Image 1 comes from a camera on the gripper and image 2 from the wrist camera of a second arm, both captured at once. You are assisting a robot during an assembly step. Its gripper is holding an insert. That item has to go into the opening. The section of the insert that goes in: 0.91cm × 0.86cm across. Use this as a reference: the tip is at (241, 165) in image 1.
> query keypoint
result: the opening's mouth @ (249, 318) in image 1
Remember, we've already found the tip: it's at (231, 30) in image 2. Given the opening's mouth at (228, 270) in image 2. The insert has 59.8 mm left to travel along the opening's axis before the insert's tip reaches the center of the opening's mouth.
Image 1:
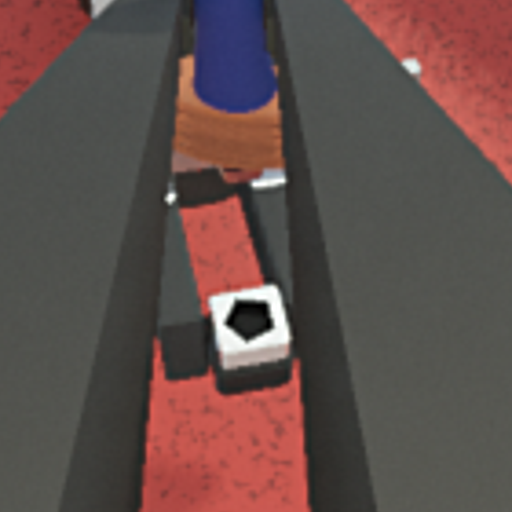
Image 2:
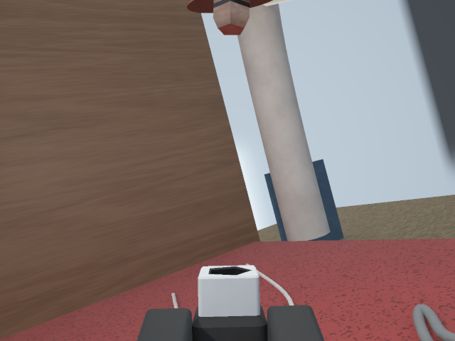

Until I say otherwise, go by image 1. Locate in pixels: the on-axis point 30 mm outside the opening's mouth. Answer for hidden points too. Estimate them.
(251, 250)
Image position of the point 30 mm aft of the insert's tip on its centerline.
(232, 49)
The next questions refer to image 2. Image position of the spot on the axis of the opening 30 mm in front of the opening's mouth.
(225, 147)
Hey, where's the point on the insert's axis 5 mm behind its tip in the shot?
(231, 11)
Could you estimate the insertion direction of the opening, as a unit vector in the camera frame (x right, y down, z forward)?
[0.02, 1.00, -0.06]
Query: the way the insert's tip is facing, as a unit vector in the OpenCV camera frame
[-0.03, 1.00, -0.09]
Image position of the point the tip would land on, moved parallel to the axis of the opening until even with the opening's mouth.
(237, 270)
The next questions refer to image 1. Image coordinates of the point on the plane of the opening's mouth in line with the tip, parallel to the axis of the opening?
(240, 322)
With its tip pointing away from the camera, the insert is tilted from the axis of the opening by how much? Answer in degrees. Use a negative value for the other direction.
3
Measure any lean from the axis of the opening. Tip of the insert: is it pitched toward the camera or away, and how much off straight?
Away, 3°
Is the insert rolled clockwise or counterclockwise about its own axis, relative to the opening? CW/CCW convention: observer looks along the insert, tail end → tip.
Clockwise
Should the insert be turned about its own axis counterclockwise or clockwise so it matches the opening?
Counterclockwise
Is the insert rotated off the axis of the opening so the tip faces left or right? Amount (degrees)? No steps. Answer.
Right, 2 degrees
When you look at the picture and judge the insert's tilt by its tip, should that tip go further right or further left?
The tip should go further left.
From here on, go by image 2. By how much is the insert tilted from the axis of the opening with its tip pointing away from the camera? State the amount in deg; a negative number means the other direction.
-2
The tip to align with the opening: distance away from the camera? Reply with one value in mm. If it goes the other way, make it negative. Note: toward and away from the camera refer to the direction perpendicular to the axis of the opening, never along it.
0
